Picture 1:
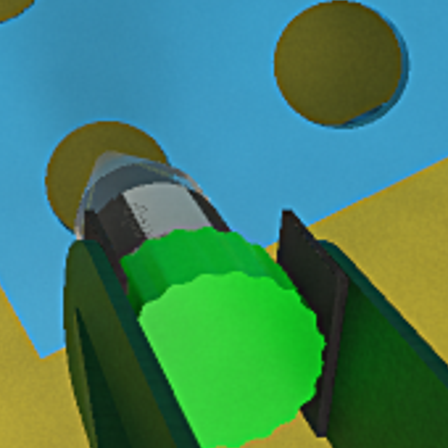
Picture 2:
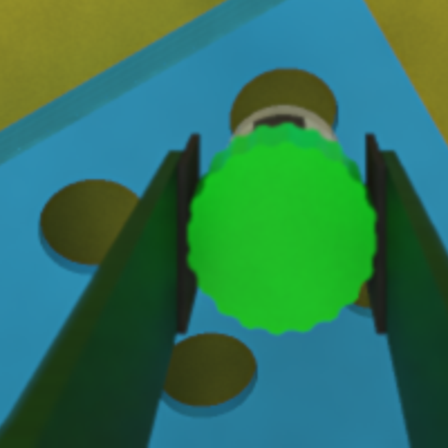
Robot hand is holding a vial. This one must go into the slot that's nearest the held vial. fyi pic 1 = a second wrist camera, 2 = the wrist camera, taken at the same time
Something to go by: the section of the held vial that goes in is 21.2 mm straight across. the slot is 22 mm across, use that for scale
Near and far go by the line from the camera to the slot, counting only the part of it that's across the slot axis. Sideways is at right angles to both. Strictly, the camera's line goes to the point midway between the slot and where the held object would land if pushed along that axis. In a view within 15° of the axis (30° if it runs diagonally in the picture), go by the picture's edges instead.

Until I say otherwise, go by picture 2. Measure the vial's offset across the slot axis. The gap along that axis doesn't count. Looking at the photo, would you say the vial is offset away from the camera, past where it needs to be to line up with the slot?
Yes
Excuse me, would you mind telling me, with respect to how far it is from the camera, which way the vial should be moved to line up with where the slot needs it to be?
Nearer the camera
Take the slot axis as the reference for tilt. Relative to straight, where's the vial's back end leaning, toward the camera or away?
It's leaning toward the camera.
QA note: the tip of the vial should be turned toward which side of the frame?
Left
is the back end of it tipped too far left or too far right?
left
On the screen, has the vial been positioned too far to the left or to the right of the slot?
It has been positioned too far to the left.
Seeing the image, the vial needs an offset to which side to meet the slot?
The right
